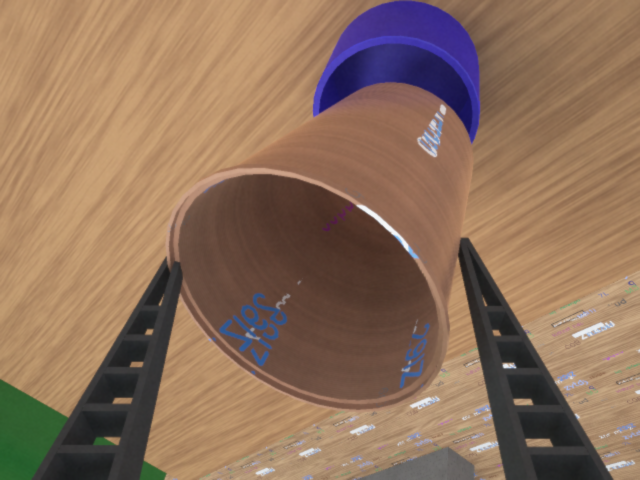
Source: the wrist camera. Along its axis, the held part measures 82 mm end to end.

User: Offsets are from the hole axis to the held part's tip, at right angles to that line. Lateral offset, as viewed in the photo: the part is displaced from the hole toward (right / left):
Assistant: Right
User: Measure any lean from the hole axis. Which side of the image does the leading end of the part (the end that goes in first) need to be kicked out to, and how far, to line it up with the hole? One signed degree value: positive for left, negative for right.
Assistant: 13°
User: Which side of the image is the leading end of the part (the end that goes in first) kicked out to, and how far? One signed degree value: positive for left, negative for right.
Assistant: -13°
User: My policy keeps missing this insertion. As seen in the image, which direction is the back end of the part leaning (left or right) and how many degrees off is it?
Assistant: Left, 13 degrees
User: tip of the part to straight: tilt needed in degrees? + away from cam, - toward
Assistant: -2°
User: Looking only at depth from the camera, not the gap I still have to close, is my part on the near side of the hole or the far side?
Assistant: It's on the far side.
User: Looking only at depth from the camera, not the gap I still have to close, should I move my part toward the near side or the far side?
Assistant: Toward the near side.
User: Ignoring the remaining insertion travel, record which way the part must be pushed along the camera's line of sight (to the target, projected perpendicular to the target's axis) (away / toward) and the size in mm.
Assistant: Toward, 6.1 mm
